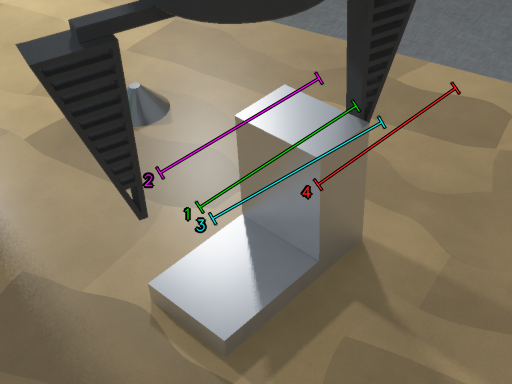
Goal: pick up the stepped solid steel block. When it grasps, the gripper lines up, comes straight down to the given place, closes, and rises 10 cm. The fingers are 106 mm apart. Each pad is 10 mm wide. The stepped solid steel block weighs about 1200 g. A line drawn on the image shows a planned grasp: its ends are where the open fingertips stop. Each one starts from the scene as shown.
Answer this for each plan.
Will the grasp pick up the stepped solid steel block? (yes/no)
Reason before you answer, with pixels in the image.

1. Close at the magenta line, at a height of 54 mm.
Open fingertips: (160, 172) and (319, 78)
Way in: clear.
Between the pads: nothing. They close 4 mm to the side of it.
Answer: no

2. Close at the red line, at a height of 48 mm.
Open fingertips: (318, 184) and (455, 88)
Way in: a finger hits the stepped solid steel block at (309, 139).
Answer: no
